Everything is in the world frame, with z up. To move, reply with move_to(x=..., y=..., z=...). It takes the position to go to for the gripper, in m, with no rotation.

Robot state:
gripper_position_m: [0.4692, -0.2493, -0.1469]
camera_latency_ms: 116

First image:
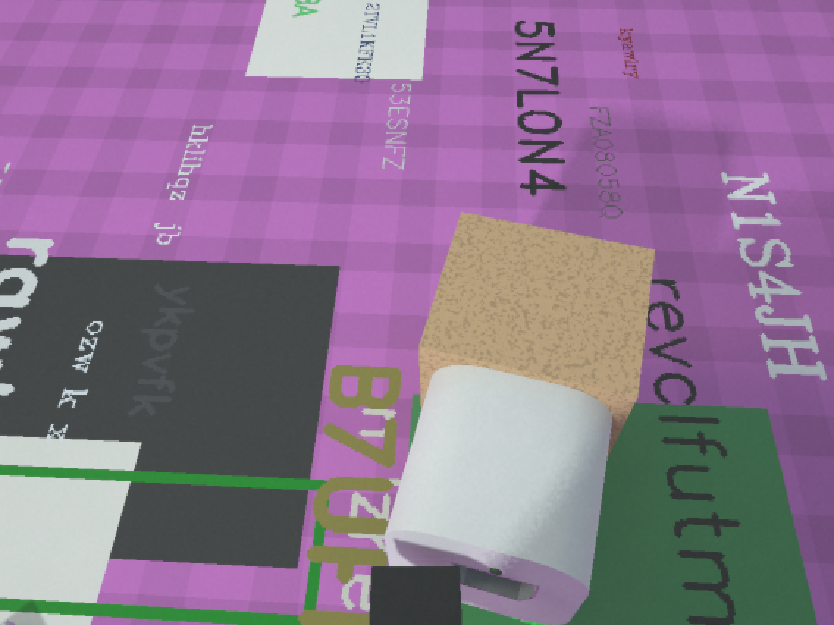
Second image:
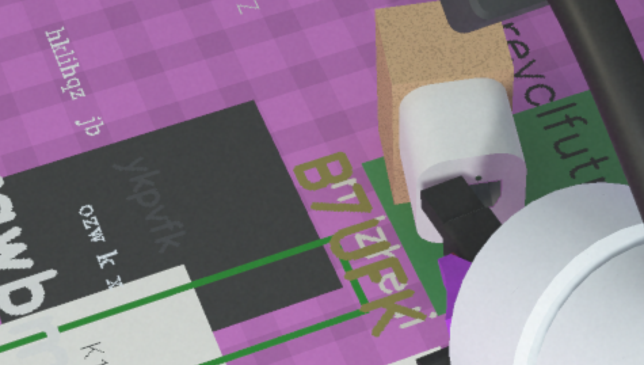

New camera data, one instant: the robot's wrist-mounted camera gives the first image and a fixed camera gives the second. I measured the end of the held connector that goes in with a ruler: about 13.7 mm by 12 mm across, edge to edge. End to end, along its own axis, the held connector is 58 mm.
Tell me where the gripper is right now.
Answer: [0.4692, -0.2493, -0.1469]
